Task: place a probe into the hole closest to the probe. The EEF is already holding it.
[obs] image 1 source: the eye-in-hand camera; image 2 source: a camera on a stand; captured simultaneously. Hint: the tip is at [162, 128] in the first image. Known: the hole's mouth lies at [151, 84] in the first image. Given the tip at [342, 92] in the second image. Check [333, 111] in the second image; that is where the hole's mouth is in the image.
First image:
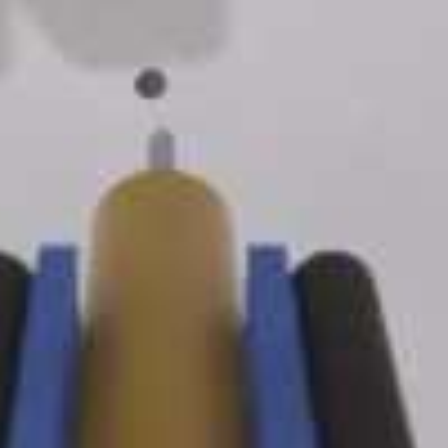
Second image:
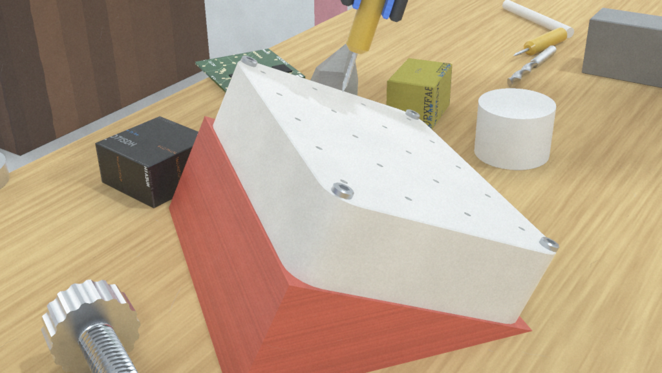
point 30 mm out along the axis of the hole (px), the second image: [365, 40]
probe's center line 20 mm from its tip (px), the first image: [162, 247]
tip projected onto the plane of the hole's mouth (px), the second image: [333, 111]
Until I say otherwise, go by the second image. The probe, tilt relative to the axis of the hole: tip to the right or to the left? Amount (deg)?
5.7° right
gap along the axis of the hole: 8 mm
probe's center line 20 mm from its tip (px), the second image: [358, 42]
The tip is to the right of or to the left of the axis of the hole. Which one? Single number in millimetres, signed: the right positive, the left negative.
0
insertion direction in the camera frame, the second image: [-0.40, 0.86, 0.32]
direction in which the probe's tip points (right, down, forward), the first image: [0.00, -0.39, 0.92]
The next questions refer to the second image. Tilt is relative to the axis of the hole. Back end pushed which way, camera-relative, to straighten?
Toward the camera.
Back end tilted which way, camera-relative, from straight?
Away from the camera.
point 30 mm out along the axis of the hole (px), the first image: [194, 270]
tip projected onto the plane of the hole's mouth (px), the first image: [151, 84]
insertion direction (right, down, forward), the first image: [-0.10, -0.42, 0.90]
